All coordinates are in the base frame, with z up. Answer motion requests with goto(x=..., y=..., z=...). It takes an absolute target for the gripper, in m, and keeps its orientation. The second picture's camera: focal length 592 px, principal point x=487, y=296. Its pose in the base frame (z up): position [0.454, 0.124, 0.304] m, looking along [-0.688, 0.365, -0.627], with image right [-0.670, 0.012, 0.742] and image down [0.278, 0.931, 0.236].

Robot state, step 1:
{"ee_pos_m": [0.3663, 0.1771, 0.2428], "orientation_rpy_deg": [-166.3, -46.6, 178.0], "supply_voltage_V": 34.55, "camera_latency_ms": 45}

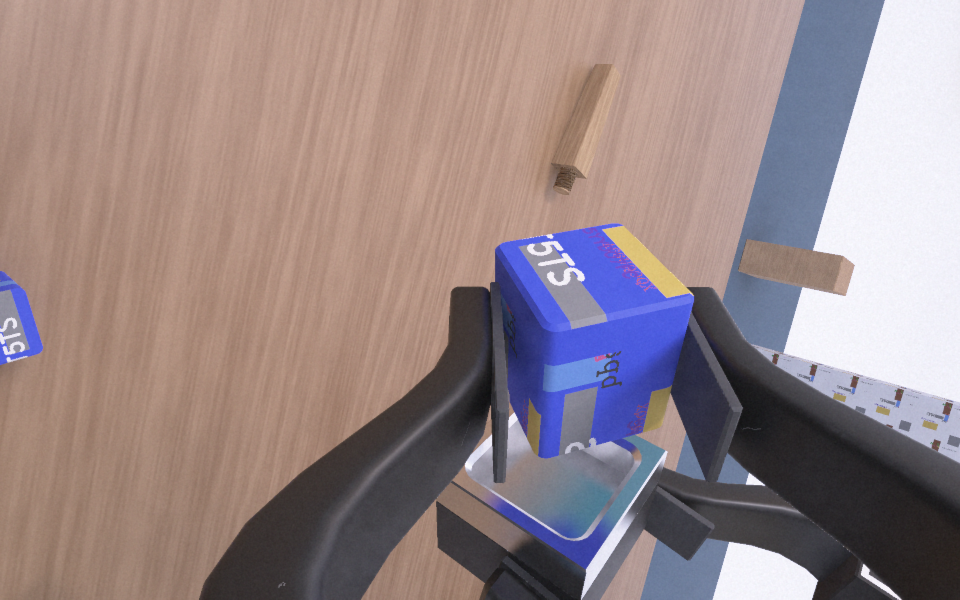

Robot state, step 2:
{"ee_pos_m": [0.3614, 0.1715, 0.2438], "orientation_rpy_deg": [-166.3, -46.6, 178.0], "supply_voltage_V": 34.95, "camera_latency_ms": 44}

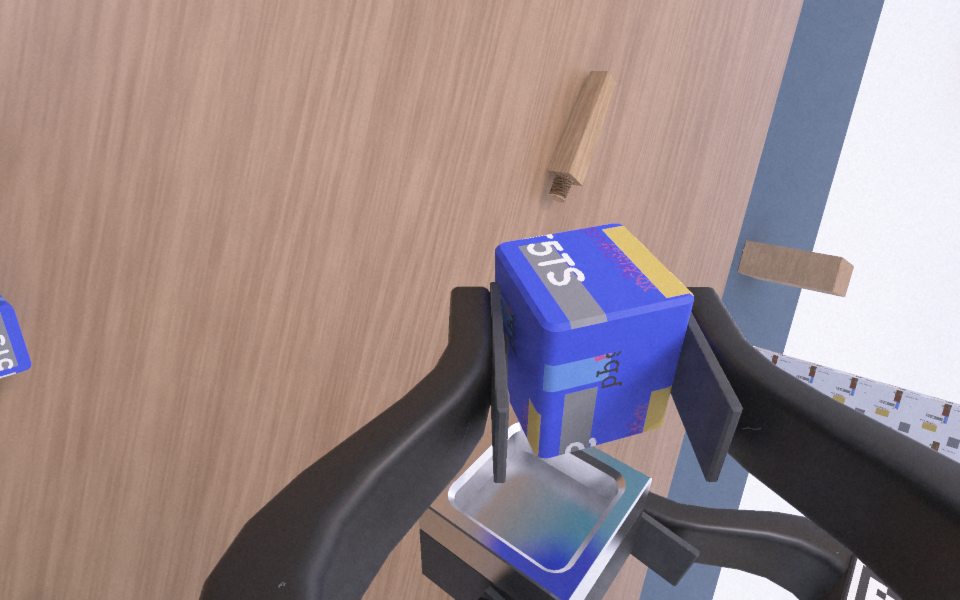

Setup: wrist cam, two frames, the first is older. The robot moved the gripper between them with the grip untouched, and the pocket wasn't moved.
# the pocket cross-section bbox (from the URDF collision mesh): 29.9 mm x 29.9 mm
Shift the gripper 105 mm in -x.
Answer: goto(x=0.2564, y=0.1715, z=0.2438)

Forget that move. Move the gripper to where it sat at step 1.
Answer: goto(x=0.3663, y=0.1771, z=0.2428)
